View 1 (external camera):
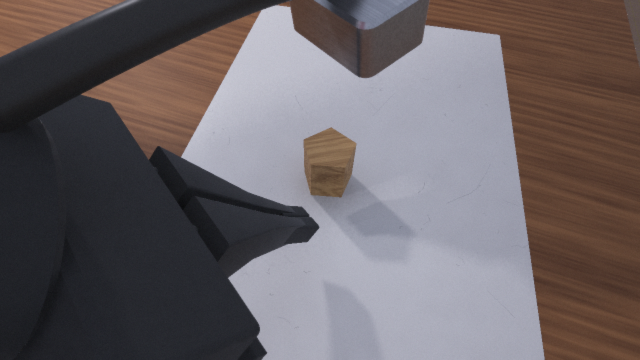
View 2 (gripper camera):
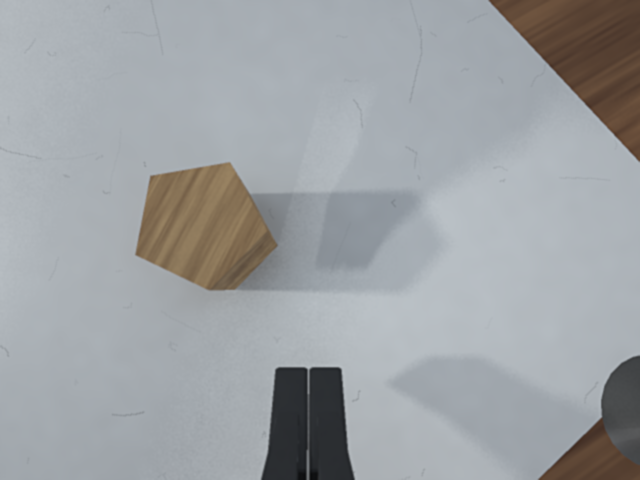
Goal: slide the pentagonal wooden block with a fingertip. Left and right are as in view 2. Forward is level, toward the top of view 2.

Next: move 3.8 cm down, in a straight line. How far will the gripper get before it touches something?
About 2.3 cm
